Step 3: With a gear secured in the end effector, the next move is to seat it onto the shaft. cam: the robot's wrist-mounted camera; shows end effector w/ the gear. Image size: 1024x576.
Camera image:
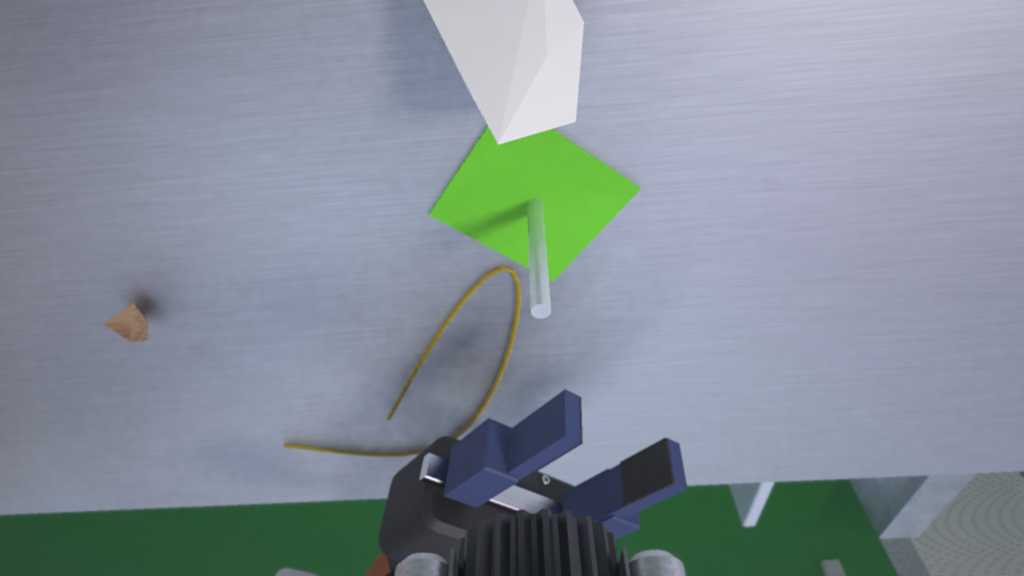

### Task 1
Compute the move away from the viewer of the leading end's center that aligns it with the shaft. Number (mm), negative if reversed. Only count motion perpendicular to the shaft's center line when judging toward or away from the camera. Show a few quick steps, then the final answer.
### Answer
Leading end at (537, 545), shaft at (540, 311)
Gap along the axis ≈ 76.5 mm
Pushed straight on, it lands at (529, 305)
Its miss has a component of 6.6 px toward the viewer
Scale that way ≈ 2.24 px/mm
Offset = 6.6 / 2.24 = 2.9 mm
So: 2.9

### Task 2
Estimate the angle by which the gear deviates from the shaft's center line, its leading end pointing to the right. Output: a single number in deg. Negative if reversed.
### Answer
0
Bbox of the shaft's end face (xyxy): [530, 304, 551, 318]
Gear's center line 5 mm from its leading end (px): (538, 570)
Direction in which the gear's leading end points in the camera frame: [0.00, -0.65, 0.76]
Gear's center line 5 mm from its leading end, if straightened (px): (538, 570)
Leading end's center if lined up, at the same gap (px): (554, 551)
